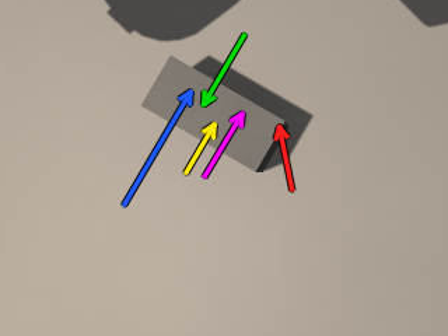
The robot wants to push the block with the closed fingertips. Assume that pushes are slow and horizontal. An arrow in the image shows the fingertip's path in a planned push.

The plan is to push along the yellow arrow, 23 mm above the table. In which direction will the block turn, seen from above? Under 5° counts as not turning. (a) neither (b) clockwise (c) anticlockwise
a
